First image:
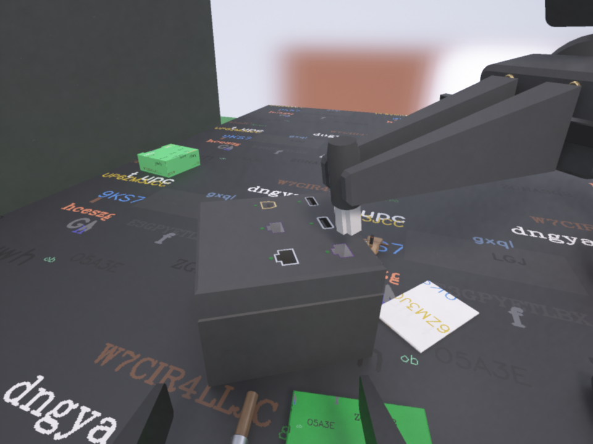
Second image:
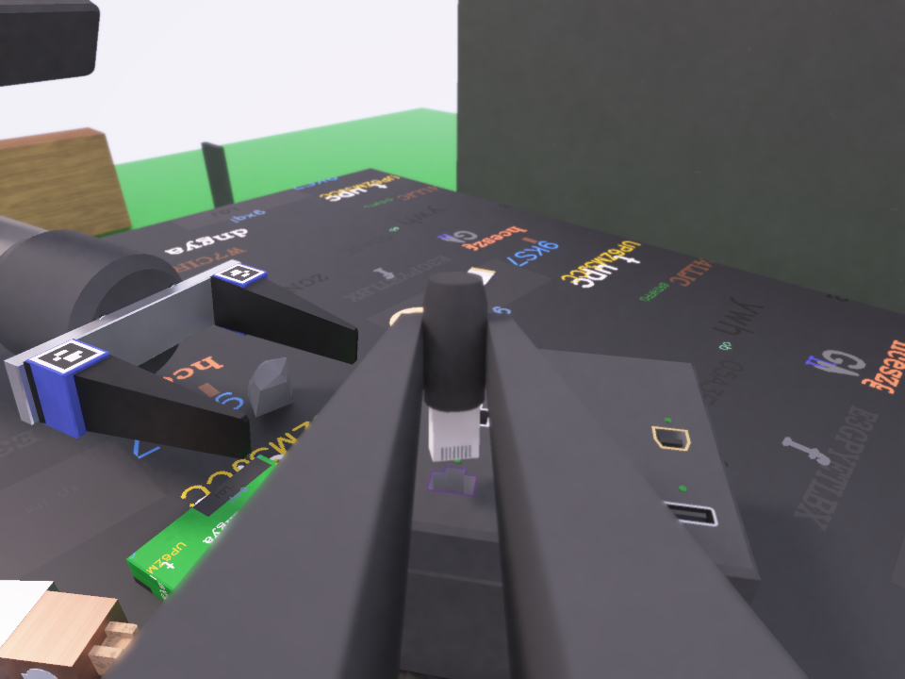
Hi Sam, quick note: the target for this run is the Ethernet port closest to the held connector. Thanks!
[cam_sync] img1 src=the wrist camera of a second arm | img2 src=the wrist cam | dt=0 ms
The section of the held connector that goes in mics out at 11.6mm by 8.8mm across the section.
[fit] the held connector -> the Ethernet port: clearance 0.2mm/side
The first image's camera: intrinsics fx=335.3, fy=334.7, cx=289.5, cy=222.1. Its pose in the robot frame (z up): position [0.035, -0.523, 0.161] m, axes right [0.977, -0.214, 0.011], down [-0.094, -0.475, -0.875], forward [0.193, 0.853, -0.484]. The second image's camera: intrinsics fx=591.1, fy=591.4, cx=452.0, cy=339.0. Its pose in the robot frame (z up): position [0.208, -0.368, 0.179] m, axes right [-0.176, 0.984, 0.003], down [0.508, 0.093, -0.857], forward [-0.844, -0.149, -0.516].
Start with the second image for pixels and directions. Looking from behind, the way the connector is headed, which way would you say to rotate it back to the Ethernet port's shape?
Clockwise.

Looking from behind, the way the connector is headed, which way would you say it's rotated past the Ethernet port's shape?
Counterclockwise.

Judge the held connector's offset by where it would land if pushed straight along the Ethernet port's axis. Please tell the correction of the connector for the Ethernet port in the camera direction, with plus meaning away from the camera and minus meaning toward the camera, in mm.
+2.1 mm

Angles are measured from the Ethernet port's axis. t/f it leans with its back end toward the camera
false

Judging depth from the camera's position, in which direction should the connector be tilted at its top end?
Toward the camera's position

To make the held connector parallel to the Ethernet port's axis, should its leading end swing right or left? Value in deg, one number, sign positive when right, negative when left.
0
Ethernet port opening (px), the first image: (342, 250)
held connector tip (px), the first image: (348, 228)
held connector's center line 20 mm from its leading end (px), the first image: (345, 193)
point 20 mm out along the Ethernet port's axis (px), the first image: (346, 216)
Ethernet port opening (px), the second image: (452, 482)
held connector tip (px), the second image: (453, 453)
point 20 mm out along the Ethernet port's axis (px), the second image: (452, 424)
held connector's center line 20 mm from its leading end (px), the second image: (454, 381)
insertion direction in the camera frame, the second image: [0.00, 0.86, 0.52]
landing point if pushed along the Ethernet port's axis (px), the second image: (453, 488)
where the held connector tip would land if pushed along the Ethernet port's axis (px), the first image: (346, 249)
